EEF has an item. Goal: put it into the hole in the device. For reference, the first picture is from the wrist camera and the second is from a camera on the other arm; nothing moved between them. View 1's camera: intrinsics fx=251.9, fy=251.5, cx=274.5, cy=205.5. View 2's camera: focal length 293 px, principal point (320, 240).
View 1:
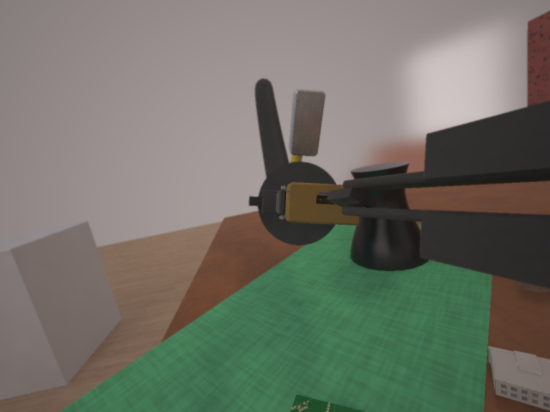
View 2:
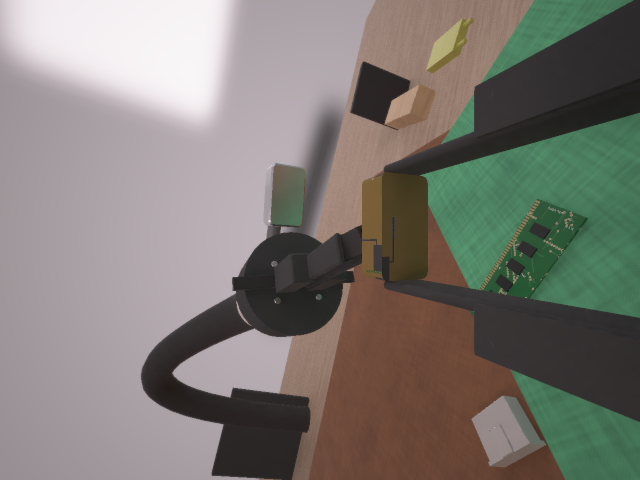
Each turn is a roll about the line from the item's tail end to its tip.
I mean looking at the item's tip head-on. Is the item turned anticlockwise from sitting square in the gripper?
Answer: Yes
